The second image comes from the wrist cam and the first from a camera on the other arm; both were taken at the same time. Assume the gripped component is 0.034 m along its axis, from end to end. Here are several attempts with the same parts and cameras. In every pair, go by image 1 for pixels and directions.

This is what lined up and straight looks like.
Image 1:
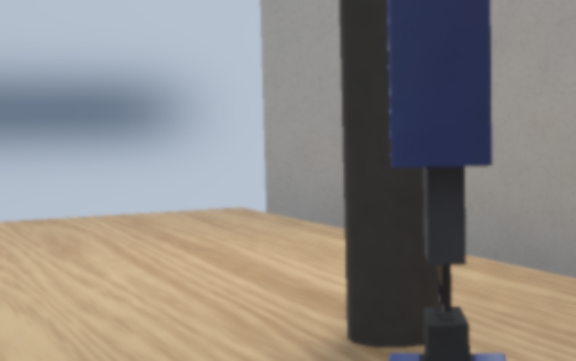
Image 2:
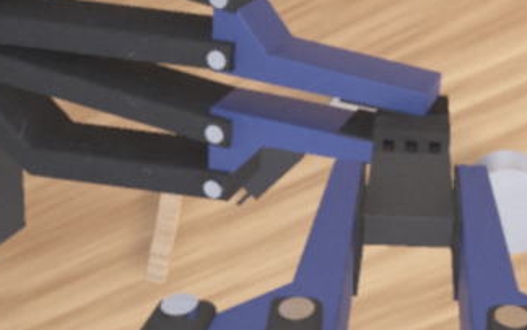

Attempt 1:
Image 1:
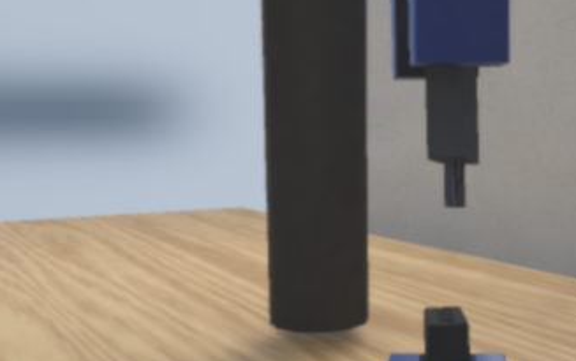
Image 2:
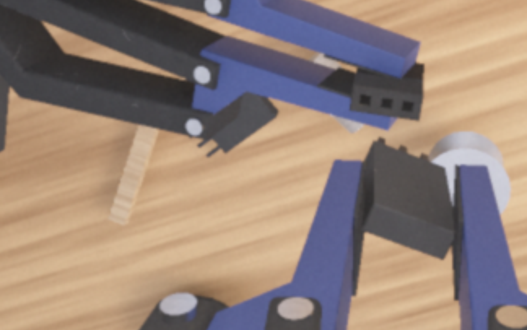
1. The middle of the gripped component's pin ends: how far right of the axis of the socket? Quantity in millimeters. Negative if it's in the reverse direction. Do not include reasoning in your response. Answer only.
2

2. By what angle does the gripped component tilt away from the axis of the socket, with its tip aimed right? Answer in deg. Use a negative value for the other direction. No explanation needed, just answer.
0

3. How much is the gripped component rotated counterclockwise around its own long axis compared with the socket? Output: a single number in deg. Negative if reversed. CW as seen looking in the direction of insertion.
-15

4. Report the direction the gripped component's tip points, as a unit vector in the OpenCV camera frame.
[0.03, 1.00, -0.02]

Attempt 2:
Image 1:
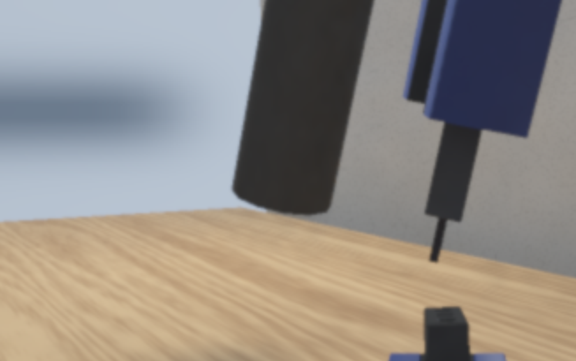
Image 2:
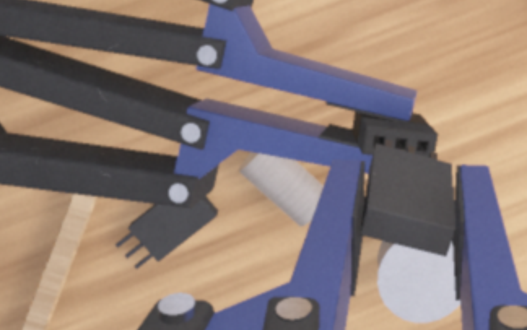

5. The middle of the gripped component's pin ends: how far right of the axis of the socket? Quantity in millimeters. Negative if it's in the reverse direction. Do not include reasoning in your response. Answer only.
-2

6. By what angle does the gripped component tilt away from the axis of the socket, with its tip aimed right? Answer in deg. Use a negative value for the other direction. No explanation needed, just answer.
-13

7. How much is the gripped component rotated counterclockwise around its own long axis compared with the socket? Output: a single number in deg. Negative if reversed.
-6

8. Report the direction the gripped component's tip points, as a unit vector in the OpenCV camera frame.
[-0.21, 0.96, 0.19]
